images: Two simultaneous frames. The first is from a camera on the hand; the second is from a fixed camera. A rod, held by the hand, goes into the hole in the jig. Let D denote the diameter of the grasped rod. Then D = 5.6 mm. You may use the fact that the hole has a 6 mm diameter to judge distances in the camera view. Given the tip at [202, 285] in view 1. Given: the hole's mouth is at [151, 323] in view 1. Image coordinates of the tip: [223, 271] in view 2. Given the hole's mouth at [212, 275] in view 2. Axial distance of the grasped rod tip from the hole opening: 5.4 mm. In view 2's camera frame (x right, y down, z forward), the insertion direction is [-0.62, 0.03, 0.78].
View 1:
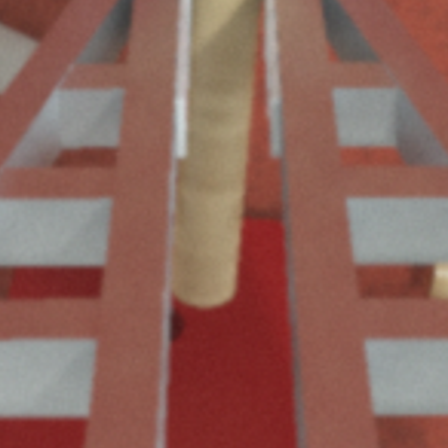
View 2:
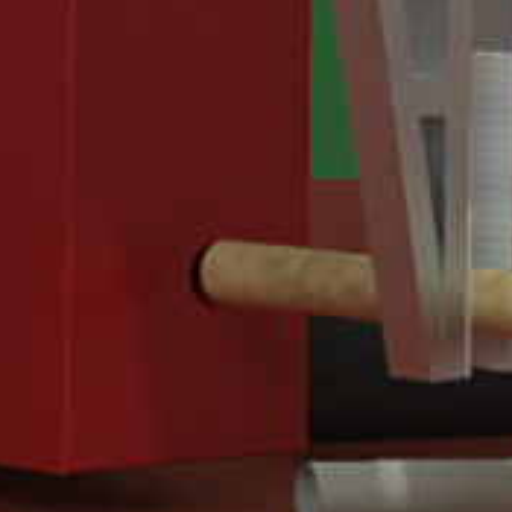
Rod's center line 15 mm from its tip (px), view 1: [214, 141]
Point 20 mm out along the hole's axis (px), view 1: [163, 135]
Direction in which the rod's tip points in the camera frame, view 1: [-0.07, 0.89, 0.46]
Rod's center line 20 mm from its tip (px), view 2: [387, 290]
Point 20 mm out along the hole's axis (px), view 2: [373, 294]
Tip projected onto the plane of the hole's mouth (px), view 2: [180, 266]
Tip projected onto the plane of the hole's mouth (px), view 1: [198, 334]
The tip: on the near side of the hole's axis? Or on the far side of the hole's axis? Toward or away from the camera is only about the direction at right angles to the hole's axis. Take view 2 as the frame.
Near side
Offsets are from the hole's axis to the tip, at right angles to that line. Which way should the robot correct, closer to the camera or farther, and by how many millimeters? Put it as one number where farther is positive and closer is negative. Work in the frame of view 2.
+4 mm
